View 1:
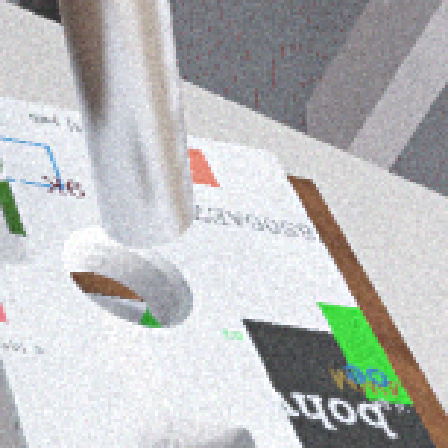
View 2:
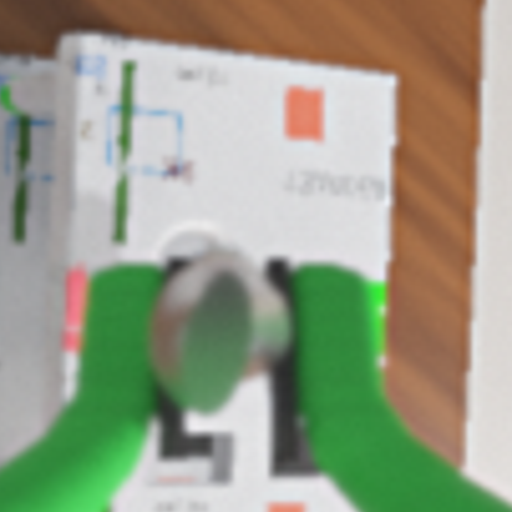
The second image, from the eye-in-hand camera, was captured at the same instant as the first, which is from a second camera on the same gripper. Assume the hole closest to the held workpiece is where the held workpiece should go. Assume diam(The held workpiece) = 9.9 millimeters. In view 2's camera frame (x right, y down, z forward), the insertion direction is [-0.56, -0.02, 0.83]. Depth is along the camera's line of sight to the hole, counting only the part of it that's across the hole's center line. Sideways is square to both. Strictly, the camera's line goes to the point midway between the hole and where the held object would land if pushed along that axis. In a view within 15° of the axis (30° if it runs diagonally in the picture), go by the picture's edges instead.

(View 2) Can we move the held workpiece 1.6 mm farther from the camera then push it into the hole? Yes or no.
No. Swing the held workpiece's tail end 2° up in the image and 34° farther from the camera, pivoting on its leading end. Then make that move, and slide it straight in.
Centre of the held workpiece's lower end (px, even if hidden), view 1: (148, 218)
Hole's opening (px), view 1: (128, 276)
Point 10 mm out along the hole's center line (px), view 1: (169, 206)
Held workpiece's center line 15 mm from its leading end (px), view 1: (131, 114)
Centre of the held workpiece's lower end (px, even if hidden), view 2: (222, 280)
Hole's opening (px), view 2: (198, 278)
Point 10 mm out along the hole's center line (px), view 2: (242, 279)
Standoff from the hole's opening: 8.1 mm
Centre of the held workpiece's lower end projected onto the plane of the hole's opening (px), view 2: (187, 279)
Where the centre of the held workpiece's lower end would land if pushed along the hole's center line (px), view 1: (115, 275)
